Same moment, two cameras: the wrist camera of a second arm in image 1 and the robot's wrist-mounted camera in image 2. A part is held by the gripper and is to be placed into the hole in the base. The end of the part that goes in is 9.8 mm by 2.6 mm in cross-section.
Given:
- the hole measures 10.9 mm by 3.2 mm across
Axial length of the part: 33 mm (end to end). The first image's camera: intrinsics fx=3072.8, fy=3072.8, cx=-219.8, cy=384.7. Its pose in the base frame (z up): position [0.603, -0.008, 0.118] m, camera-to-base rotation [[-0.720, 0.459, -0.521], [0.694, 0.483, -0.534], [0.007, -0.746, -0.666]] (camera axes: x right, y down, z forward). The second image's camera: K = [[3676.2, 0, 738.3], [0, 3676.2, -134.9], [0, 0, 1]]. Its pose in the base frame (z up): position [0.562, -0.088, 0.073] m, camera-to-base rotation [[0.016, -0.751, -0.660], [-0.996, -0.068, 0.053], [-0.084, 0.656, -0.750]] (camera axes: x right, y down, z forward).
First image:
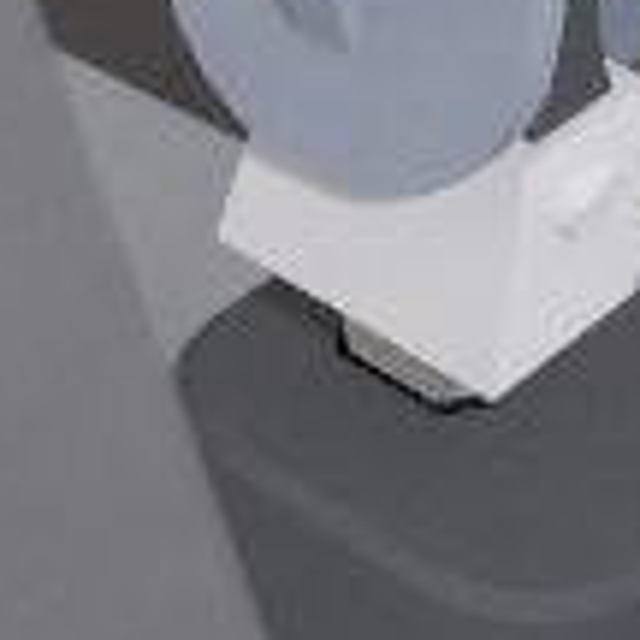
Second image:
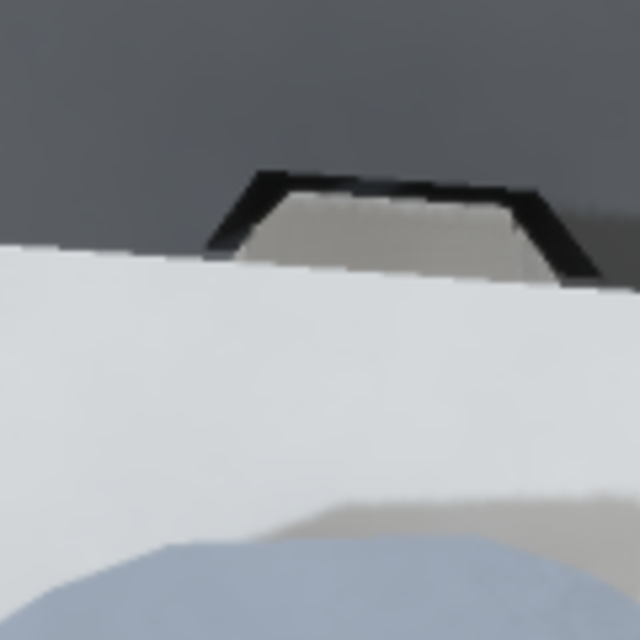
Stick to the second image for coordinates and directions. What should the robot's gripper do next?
It's lined up and straight, so guide it straight in.
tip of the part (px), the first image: x=404, y=368
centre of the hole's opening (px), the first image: x=404, y=370
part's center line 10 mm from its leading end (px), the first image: x=432, y=225
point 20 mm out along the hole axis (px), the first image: x=460, y=72
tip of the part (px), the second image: x=399, y=226
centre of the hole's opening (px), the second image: x=400, y=222
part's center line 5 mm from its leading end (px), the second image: x=369, y=370
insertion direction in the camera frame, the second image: [0.08, -0.66, 0.75]
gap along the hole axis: 0.2 mm
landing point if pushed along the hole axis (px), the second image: x=400, y=222
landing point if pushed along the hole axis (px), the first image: x=404, y=370

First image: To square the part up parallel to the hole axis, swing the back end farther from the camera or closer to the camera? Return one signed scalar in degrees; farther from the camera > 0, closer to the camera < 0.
0
